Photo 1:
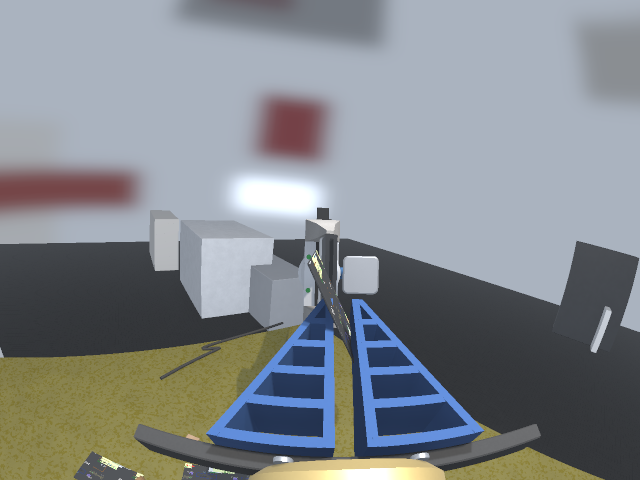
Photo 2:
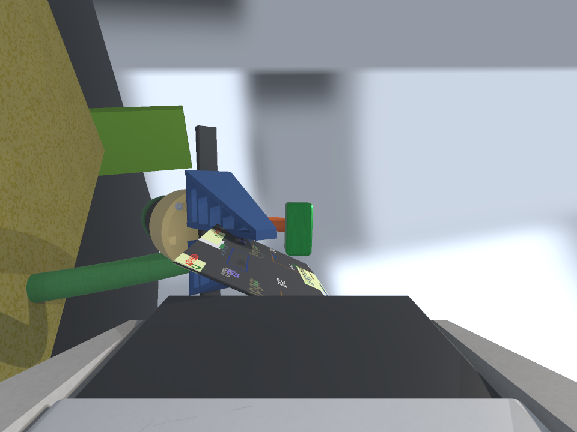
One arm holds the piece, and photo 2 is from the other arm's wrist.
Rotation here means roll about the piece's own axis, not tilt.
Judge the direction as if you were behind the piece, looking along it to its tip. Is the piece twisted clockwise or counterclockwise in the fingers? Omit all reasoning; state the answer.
Counterclockwise
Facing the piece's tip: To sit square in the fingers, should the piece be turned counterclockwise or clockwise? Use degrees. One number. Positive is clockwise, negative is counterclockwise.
-26
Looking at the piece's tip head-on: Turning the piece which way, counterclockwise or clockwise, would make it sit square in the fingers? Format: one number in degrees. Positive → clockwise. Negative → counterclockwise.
-26
